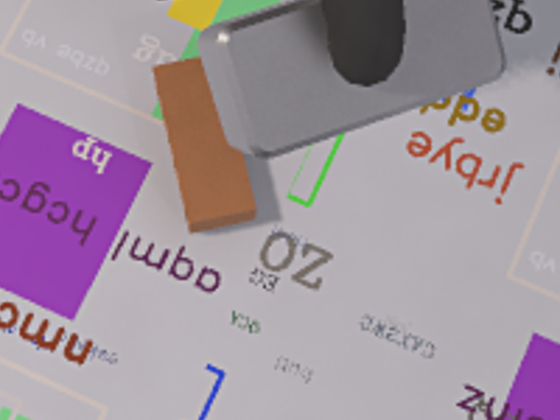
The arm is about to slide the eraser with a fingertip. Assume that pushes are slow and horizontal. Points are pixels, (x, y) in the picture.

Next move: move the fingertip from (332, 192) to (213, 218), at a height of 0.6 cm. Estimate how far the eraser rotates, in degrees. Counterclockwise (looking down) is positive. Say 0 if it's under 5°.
-30
